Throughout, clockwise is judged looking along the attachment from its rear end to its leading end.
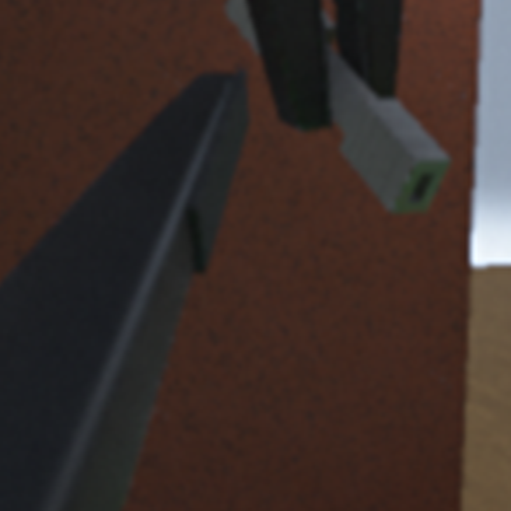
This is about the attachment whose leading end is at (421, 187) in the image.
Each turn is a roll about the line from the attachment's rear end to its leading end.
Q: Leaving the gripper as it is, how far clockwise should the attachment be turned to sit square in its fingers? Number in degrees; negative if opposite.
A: 12
